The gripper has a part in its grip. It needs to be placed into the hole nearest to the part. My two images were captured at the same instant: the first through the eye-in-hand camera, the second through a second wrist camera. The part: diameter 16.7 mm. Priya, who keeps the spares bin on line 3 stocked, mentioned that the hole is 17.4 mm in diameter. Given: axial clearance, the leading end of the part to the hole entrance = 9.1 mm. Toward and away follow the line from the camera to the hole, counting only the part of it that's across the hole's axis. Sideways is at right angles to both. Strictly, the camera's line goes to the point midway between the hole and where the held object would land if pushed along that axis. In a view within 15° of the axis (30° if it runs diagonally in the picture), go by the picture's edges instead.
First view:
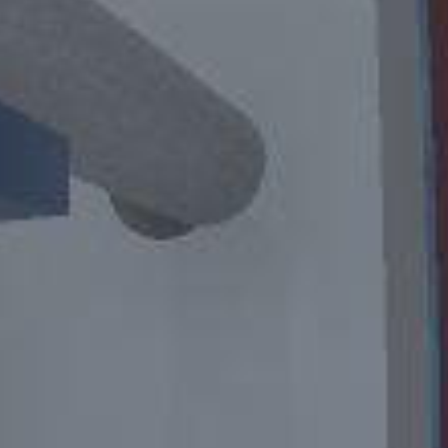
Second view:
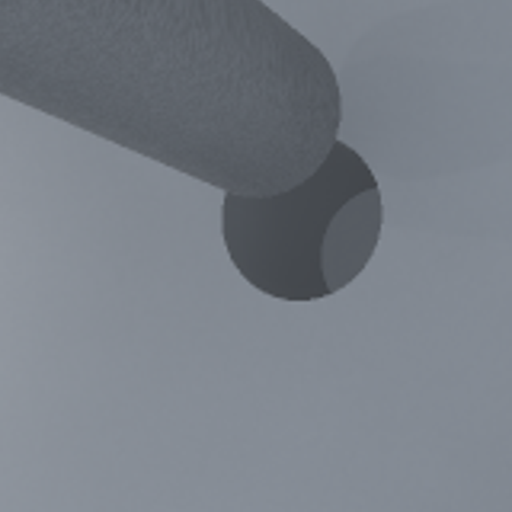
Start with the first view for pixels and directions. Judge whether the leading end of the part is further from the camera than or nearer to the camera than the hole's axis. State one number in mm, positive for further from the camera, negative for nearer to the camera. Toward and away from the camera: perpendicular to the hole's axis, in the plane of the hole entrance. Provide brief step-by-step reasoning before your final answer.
The first view: leading end at (204, 163), hole at (164, 178)
The second view: leading end at (259, 112), hole at (300, 216)
Let g be the gap along the axis, d the offset away from the first view's camera, and s the offset downward in the first view
s ≈ -4.4 mm
In the first view it looks -3.8 mm out along the axis: 0.4 g + 0.91 d + 0.03 s = -3.8
In the second view it looks -7.6 mm across the axis (down is positive): 1.0 d - 0.09 s = -7.6
Solving: g = 9.0 mm, d = -8.0 mm
=> -8.0
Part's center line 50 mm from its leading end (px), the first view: (28, 62)
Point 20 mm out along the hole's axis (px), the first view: (107, 150)
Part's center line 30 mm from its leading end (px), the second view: (137, 37)
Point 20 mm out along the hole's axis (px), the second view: (235, 187)
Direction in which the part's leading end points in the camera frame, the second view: [0.27, -0.03, 0.96]
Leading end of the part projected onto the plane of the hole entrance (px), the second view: (287, 129)
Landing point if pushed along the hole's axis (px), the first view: (226, 176)
